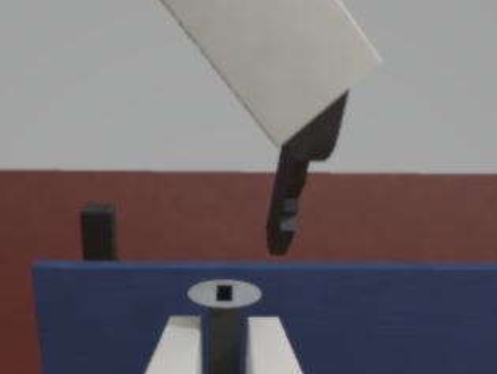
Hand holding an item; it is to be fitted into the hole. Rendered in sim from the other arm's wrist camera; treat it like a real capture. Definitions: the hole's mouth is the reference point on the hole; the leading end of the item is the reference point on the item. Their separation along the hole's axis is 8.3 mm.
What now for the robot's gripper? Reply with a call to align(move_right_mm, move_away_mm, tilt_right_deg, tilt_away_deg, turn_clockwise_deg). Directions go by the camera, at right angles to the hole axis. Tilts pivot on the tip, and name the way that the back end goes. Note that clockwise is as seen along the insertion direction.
align(-9.3, -0.1, -7, 13, 15)
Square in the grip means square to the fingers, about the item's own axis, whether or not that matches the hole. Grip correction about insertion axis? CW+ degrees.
+16°
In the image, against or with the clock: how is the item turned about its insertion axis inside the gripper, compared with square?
against the clock
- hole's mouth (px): (224, 293)
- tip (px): (275, 252)
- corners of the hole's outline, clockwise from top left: (216, 285), (232, 285), (233, 301), (216, 301)
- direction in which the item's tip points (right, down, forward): [-0.14, 0.78, 0.61]
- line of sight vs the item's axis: 59 degrees
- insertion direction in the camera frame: [-0.02, 0.91, 0.42]
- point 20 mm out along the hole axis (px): (225, 188)
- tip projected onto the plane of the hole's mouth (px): (274, 294)
